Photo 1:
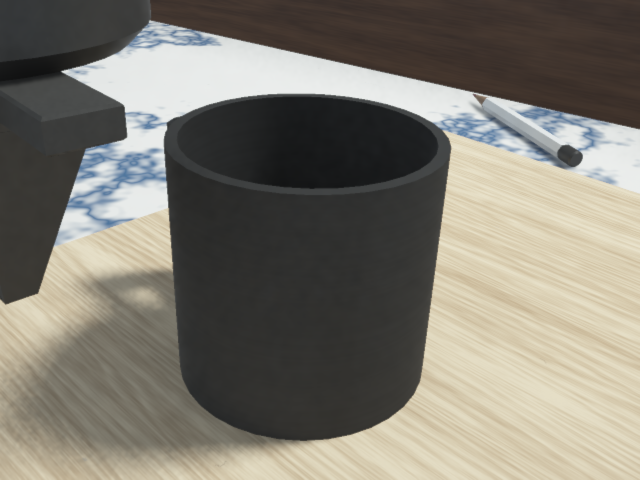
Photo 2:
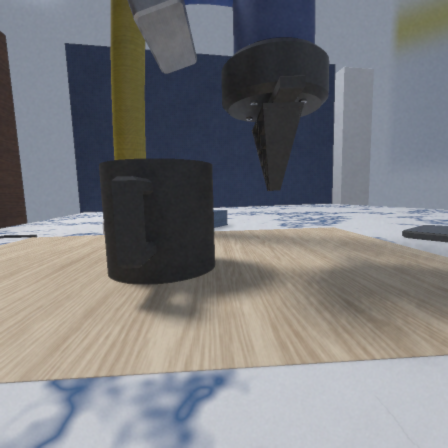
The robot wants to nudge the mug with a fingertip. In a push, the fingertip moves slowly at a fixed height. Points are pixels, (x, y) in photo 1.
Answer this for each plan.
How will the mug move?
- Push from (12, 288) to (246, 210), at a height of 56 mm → It slides along with almost no turn.
